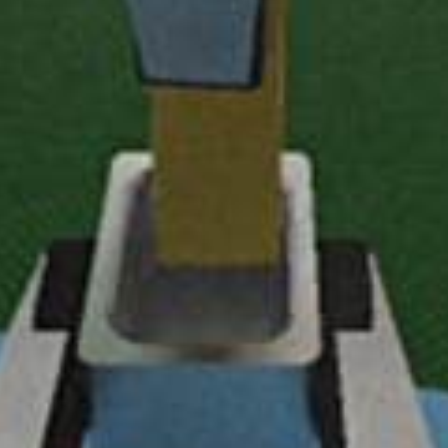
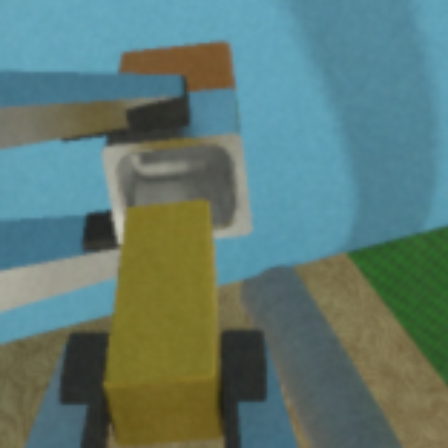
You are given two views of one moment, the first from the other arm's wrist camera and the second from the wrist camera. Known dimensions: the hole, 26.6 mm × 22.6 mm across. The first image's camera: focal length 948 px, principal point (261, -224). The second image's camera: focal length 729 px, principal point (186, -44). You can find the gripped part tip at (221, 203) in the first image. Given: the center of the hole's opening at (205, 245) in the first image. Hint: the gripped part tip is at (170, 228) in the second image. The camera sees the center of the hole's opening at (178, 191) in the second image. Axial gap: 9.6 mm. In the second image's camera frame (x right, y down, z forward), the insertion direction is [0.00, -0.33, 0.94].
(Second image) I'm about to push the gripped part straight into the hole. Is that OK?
Yes. It's lined up and straight, so push it straight in.
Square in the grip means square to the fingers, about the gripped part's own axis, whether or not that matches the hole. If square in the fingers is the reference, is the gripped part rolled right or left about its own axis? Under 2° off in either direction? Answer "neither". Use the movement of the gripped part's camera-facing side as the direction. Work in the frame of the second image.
left
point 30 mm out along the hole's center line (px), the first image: (200, 65)
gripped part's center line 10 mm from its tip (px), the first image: (220, 142)
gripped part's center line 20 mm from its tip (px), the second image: (168, 296)
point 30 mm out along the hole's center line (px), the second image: (176, 287)
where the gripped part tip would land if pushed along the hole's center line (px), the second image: (171, 200)
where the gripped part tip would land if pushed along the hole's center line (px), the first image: (222, 257)
